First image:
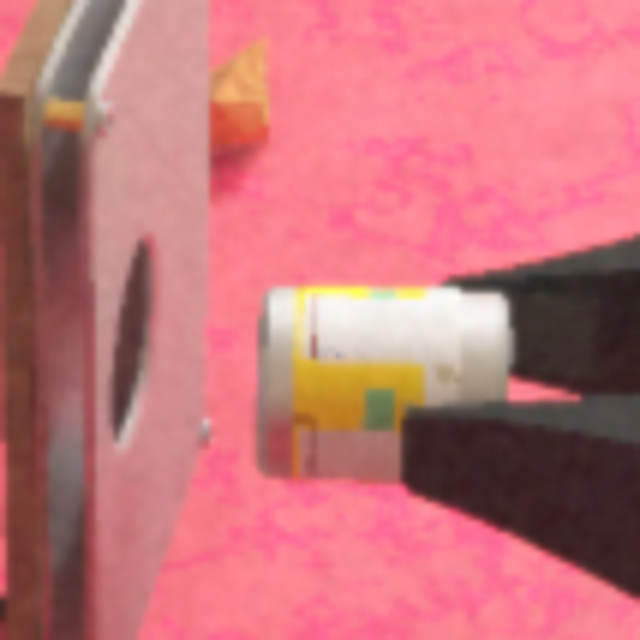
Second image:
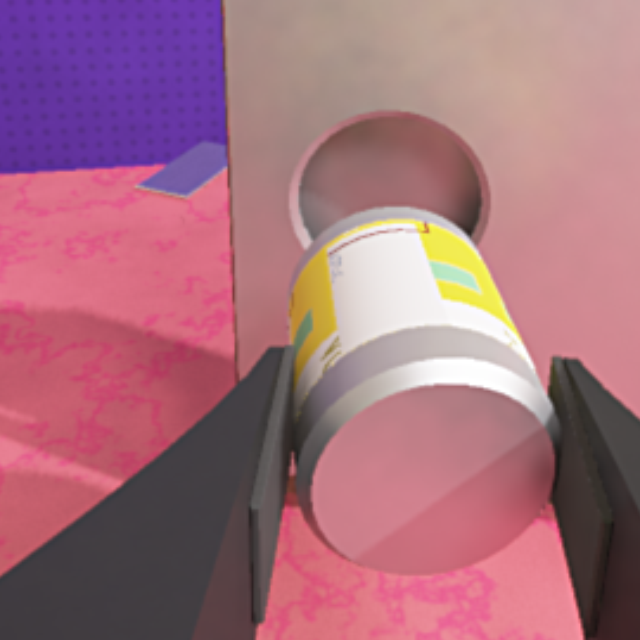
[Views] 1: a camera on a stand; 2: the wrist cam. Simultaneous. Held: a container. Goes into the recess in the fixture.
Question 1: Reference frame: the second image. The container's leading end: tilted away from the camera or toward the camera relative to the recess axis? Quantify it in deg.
0°
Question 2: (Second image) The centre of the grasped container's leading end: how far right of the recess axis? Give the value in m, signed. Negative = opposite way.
0.000
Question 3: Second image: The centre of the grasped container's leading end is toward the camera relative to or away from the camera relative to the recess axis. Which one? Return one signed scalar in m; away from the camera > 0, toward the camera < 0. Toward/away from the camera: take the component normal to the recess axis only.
0.006
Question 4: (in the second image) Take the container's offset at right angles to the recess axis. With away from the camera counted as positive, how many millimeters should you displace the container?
-6 mm
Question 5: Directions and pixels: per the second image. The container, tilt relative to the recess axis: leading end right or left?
Left
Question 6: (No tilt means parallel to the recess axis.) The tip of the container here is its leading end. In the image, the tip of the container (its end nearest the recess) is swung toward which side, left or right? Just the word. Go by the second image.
left
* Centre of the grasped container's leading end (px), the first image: (258, 382)
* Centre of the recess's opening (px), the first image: (135, 342)
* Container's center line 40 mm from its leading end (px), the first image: (470, 388)
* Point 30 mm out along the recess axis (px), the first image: (291, 362)
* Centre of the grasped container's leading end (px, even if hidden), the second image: (386, 291)
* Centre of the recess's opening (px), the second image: (389, 205)
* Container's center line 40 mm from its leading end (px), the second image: (426, 448)
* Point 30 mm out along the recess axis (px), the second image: (387, 283)
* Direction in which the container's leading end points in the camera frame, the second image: [-0.13, -0.36, 0.93]
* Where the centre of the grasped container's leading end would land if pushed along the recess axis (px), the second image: (388, 228)
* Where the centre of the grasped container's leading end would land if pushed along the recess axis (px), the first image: (135, 366)
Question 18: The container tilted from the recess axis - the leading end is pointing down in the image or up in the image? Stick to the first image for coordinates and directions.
Down
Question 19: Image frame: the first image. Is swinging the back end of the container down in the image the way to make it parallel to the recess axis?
Yes
